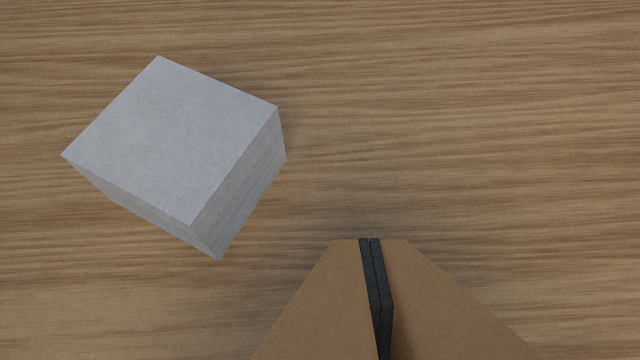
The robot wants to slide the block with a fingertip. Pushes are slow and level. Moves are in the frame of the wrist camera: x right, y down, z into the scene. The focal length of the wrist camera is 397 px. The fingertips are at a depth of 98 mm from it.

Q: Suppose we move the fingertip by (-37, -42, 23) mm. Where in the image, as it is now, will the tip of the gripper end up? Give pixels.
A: (237, 111)

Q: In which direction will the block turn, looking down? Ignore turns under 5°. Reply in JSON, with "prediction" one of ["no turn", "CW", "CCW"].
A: {"prediction": "CCW"}
